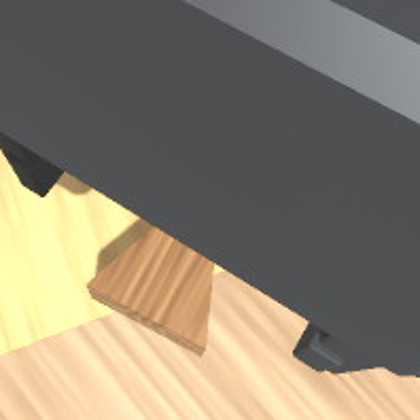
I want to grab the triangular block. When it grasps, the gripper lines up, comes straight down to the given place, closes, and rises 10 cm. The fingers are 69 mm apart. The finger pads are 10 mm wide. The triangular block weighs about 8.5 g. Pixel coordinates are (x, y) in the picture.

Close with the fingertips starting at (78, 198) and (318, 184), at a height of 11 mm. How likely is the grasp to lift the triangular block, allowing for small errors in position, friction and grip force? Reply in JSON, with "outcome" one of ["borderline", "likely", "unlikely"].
{"outcome": "likely"}
